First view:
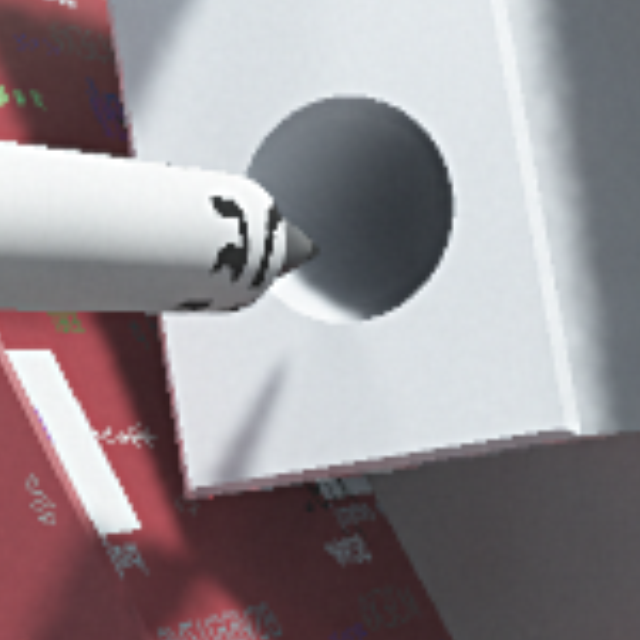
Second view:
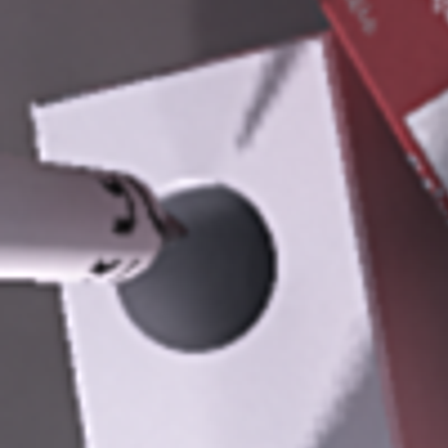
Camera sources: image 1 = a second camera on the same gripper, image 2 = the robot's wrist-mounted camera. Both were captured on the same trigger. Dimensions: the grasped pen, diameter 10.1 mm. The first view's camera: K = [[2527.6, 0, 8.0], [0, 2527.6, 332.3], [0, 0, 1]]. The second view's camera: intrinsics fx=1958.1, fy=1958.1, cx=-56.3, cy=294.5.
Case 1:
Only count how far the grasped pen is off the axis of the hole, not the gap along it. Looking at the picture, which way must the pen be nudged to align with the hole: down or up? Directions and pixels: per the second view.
Down
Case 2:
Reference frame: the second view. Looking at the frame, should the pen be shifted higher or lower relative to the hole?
Lower
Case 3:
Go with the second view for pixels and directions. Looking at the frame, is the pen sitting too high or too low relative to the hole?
Too high
